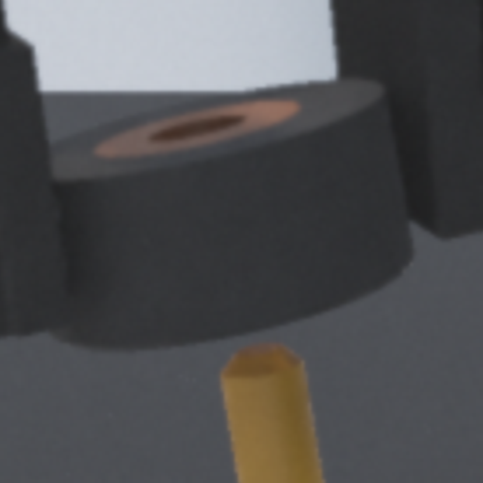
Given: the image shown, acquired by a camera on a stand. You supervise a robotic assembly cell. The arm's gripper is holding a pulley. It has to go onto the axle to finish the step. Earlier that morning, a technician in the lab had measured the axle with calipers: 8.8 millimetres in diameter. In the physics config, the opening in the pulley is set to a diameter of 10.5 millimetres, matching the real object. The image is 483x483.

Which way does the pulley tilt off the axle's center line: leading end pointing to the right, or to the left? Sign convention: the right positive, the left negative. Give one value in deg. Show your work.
Leading end at (231, 297)
10 mm back along its center line: (212, 203)
If it were straight, that would be at (216, 202)
The difference has a component of 3.6 px to the left
At about 9.72 px/mm, that's 3.6 / 9.72 = 0.4 mm
Its tail end leans asin(0.4 / 10) = 2° that way, so its leading end points to the right
Answer: 2
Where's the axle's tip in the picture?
(258, 349)
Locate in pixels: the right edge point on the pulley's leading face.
(415, 257)
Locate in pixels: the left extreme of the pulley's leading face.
(50, 336)
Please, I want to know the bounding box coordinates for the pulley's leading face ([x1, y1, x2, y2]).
[51, 244, 415, 354]
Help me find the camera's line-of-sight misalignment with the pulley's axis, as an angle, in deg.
78
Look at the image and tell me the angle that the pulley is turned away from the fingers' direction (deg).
8
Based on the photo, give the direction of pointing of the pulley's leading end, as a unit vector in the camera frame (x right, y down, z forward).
[0.22, 0.92, 0.33]
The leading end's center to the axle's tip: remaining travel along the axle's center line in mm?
5.6 mm
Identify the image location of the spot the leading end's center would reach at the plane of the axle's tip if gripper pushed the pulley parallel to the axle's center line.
(240, 349)
